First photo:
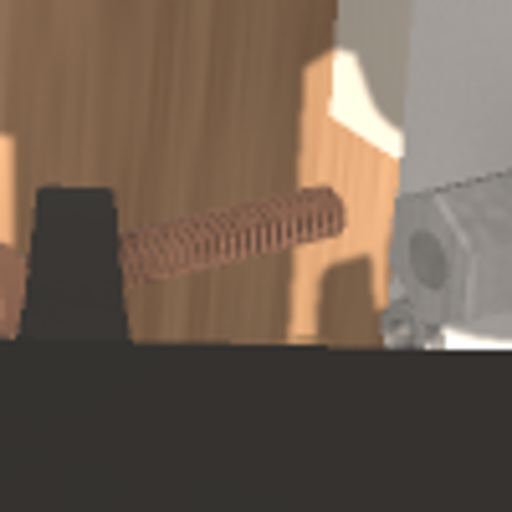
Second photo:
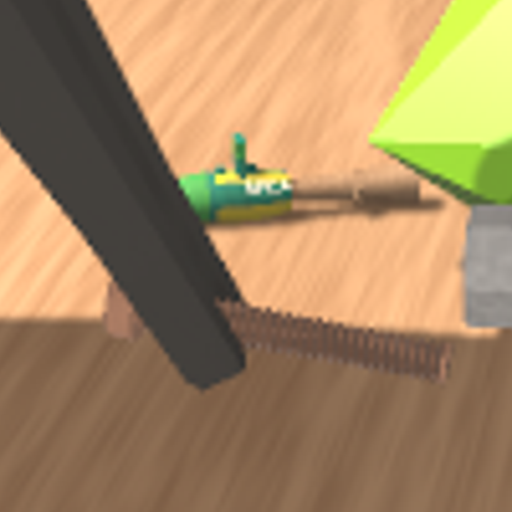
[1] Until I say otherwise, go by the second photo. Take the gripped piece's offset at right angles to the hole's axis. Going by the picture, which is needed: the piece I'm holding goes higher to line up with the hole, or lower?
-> higher

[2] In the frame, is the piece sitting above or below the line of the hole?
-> Below

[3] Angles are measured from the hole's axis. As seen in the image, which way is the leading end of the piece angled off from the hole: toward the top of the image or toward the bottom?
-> bottom

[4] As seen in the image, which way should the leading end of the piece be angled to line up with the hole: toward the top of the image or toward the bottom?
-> top

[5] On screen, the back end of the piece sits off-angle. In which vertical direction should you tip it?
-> Down

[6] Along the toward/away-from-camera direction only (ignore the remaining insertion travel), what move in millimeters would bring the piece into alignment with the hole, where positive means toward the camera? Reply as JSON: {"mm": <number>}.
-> {"mm": 3.7}

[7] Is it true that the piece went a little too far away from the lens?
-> Yes
